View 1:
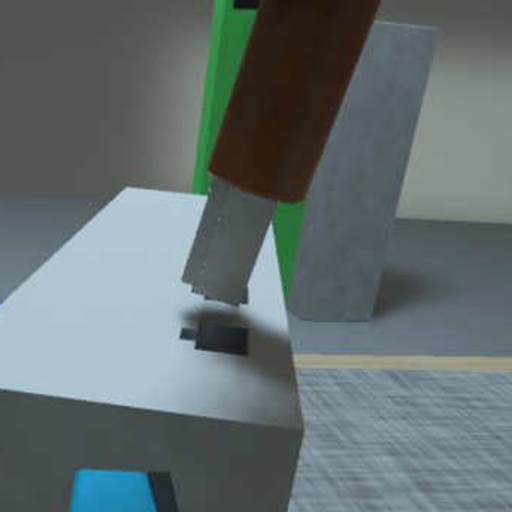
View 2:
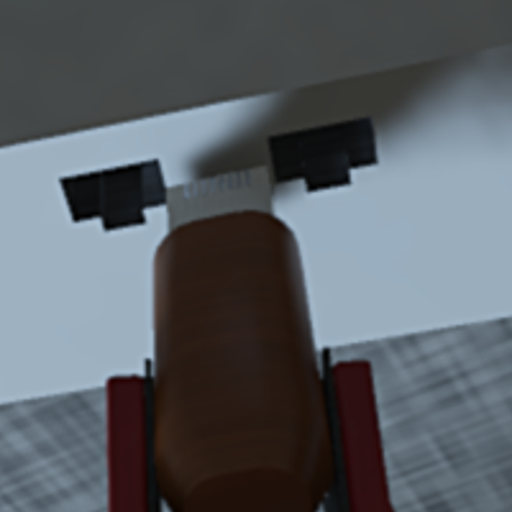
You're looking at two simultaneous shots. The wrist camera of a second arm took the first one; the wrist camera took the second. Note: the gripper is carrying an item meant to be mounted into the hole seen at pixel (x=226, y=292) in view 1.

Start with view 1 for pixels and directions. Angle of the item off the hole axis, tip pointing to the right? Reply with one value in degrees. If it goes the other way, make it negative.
-11.1

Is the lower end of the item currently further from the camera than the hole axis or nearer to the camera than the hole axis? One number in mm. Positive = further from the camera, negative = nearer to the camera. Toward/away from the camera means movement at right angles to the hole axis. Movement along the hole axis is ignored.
-12

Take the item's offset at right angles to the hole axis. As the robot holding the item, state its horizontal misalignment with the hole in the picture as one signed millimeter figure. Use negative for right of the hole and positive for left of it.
+1 mm

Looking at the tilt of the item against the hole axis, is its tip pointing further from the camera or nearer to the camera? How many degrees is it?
Further, 1.3 degrees
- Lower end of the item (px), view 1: [217, 289]
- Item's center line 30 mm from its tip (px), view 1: [295, 66]
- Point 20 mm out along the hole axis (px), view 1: [246, 160]
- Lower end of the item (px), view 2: [222, 200]
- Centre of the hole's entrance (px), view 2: [115, 191]
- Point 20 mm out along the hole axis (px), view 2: [116, 309]
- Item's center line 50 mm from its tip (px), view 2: [244, 466]
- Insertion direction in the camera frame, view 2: [0.00, -0.78, 0.63]
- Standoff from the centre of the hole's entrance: 3 mm
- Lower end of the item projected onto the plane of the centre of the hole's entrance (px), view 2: [220, 181]
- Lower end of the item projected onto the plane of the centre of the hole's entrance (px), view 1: [214, 312]
